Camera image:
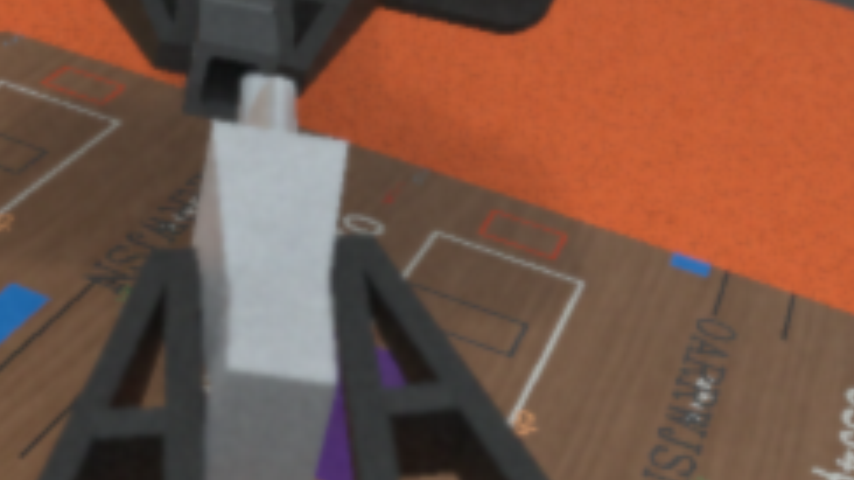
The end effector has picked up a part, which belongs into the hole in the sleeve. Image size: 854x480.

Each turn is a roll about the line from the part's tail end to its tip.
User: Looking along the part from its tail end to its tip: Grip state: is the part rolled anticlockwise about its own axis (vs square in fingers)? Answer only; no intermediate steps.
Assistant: no
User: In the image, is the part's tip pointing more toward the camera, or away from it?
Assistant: away
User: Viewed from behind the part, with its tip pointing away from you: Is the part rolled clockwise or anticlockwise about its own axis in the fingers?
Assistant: clockwise
